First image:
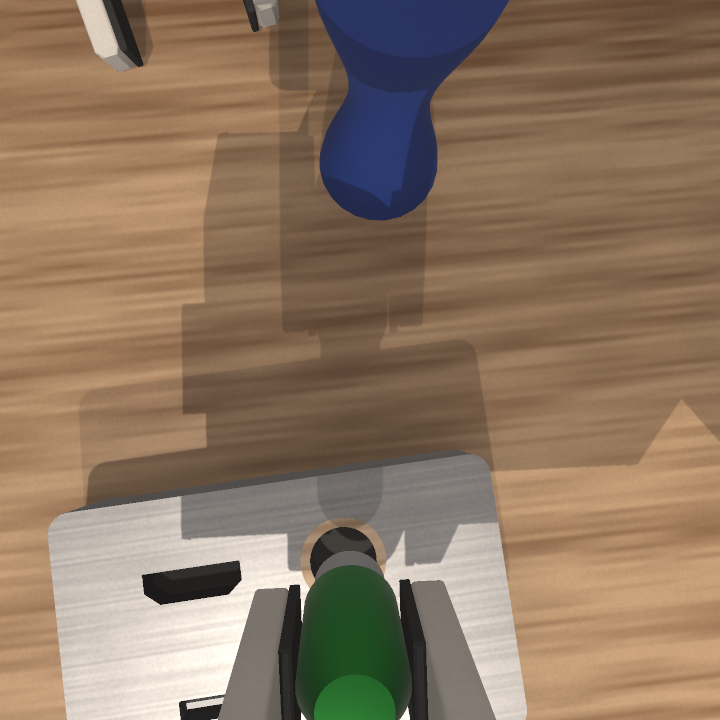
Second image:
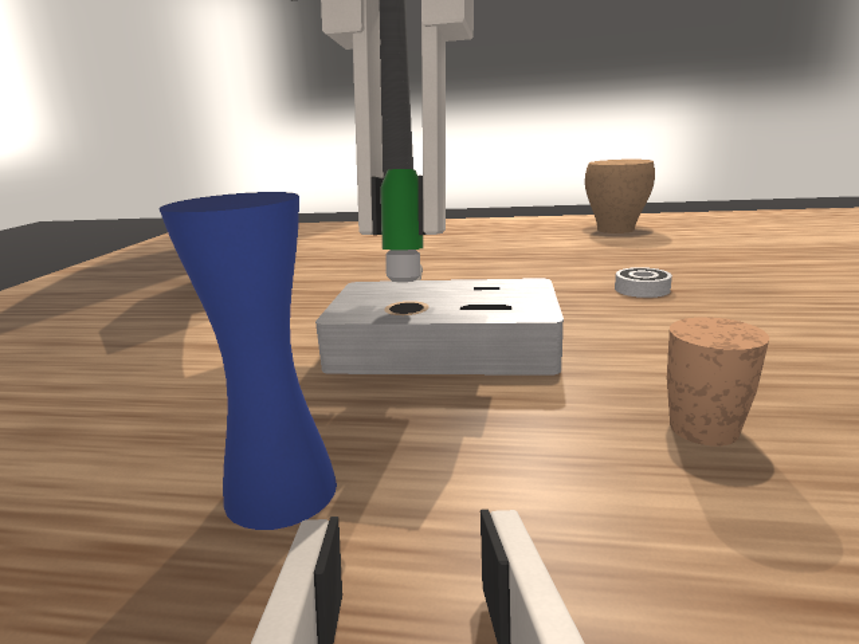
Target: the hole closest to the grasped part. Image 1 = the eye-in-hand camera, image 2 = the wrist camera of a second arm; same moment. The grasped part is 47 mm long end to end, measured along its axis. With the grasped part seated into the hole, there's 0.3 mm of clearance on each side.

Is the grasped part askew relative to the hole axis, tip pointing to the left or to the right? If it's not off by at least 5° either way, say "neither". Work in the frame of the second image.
neither

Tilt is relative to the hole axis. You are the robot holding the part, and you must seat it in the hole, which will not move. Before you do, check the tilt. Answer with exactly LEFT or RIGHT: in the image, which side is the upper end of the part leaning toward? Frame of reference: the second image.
RIGHT

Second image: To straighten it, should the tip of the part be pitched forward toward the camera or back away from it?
The tip should be pitched back away from the camera.

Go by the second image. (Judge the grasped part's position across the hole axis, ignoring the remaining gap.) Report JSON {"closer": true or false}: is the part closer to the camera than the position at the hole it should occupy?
{"closer": false}

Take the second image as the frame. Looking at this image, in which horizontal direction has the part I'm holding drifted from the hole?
To the left.

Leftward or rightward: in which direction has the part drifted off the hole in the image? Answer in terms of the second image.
Leftward
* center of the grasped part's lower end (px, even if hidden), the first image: (349,581)
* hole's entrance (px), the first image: (343,560)
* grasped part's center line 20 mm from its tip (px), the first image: (351,625)
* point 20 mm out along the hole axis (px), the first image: (344,582)
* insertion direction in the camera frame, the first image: [-0.03, 0.08, 1.00]
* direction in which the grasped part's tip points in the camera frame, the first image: [-0.03, -0.08, 1.00]
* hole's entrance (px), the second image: (406,308)
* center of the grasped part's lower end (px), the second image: (403,280)
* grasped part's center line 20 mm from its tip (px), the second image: (402,234)
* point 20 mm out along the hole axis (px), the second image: (403,264)
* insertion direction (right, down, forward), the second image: [0.06, 0.93, 0.35]
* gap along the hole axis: 12.0 mm
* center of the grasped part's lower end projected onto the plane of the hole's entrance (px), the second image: (405,306)
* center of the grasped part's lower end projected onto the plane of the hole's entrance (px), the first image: (348,568)

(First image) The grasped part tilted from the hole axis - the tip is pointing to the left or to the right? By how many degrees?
0°
